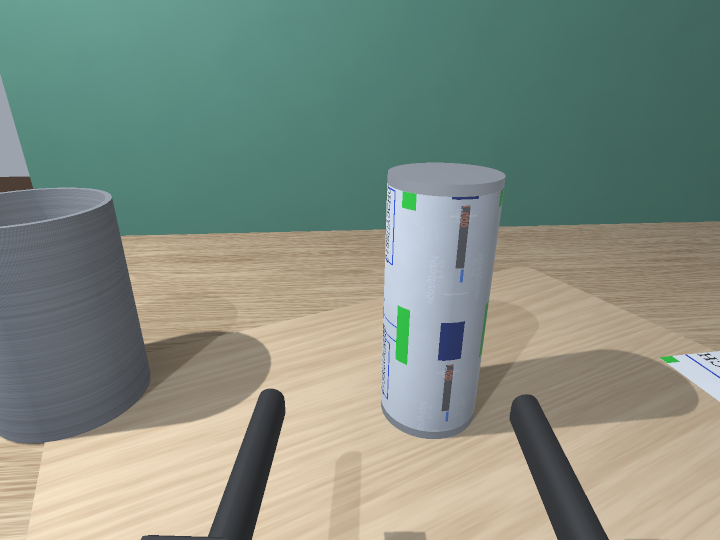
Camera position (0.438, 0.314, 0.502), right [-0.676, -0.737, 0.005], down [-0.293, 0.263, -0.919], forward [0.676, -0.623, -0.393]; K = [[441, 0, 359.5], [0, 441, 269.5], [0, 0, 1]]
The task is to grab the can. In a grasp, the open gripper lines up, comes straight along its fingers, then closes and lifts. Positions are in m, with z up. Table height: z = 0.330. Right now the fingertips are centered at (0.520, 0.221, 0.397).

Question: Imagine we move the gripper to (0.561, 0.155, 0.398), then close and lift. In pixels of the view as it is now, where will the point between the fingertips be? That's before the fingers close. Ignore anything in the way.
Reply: (427, 306)

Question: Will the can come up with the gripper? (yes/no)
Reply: yes
